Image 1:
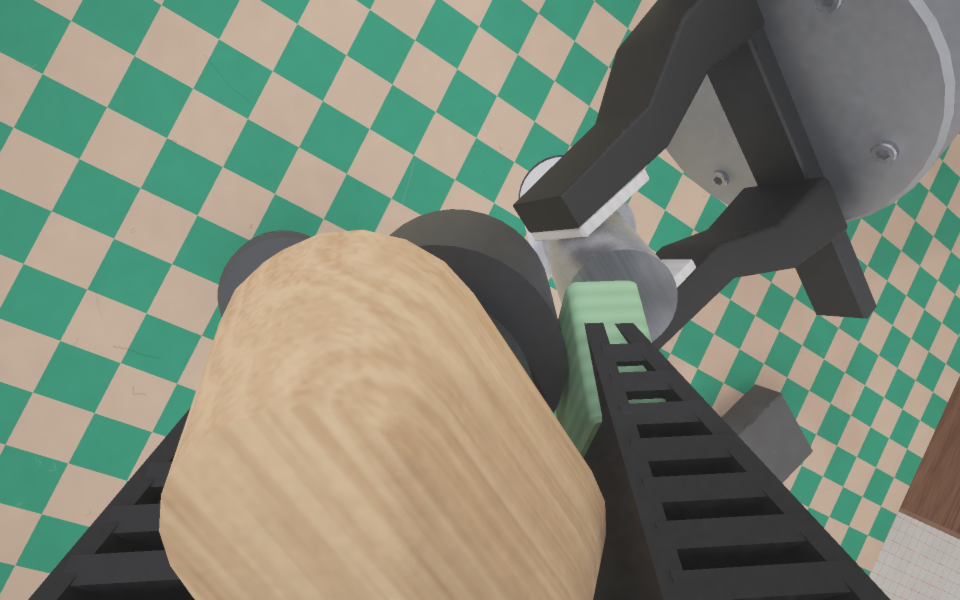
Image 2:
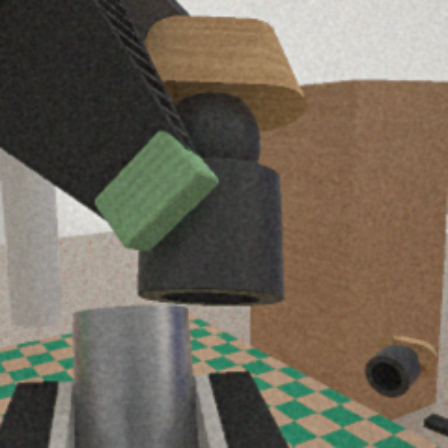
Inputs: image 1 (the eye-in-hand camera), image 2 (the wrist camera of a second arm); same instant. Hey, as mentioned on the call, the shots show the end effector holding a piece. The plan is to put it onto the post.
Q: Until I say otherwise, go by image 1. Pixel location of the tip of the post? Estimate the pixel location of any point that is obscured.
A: (620, 303)
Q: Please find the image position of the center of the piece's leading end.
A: (457, 301)
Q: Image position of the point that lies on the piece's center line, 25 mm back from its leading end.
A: (439, 368)
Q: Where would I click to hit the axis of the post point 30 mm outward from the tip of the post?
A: (678, 403)
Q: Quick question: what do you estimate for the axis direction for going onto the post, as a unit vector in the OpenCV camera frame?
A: [0.00, -0.39, 0.92]
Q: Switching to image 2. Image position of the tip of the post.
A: (130, 311)
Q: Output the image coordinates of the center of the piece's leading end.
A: (209, 298)
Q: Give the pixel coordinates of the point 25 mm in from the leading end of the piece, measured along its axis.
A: (210, 181)
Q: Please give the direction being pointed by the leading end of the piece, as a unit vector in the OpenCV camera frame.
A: [-0.05, 0.96, -0.27]
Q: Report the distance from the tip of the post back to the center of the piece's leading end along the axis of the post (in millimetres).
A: 3.8
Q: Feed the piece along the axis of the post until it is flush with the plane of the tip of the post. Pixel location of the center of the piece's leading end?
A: (211, 317)
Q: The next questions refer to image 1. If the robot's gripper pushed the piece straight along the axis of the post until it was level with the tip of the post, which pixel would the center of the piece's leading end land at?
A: (457, 292)
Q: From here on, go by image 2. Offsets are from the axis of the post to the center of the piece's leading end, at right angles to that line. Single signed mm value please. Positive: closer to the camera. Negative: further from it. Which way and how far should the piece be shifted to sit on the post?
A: 22.9
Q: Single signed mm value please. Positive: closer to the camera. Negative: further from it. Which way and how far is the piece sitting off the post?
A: -22.9
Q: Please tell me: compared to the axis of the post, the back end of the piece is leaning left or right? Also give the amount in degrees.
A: 5 deg right
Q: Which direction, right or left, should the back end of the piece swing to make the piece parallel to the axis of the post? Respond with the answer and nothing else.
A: left
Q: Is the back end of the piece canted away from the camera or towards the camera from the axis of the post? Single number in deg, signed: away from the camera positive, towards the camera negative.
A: 0
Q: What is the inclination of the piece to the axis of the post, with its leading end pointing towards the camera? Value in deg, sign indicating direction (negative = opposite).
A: 0
